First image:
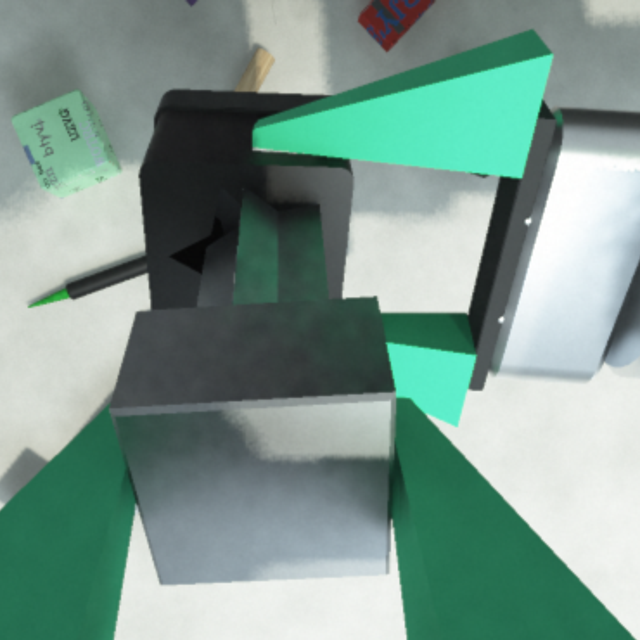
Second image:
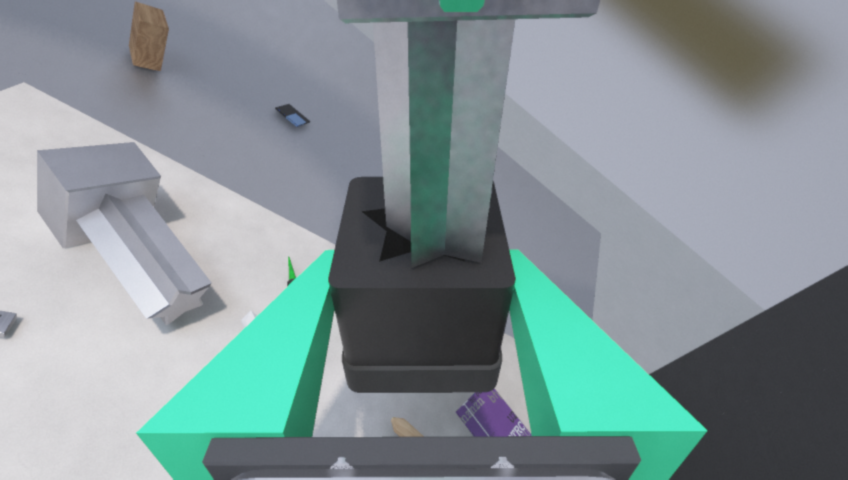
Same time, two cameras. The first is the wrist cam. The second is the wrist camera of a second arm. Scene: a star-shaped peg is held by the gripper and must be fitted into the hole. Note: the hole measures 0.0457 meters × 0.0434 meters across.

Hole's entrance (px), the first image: [246, 258]
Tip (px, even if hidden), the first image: [269, 241]
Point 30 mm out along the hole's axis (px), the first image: [242, 311]
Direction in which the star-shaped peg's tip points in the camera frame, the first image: [0.00, -0.64, 0.77]
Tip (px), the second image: [439, 236]
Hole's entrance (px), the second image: [421, 223]
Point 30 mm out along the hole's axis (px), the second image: [421, 150]
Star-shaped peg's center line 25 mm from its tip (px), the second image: [442, 175]
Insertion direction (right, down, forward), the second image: [0.00, 0.74, 0.67]
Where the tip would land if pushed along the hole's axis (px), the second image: [439, 236]
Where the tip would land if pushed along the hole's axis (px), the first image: [269, 241]

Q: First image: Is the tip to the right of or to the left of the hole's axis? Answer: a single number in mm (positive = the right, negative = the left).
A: 6.9

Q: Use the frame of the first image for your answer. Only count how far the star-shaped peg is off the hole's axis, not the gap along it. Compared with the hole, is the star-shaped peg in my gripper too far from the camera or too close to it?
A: It's too close to the camera.

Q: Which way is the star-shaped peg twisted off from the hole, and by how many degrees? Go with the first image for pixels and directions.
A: Counterclockwise, 6°

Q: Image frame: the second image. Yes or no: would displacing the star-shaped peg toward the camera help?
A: No
